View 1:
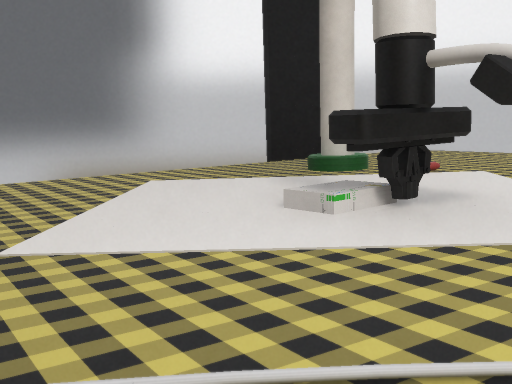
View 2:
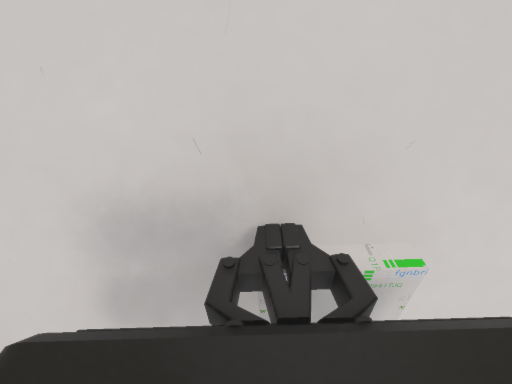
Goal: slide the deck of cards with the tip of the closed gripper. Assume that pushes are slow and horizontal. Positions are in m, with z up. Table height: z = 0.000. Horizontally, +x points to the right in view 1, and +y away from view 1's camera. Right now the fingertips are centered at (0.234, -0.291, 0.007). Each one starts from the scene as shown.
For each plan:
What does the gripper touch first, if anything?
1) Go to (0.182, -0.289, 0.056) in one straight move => Nothing
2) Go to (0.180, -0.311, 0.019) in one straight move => The deck of cards
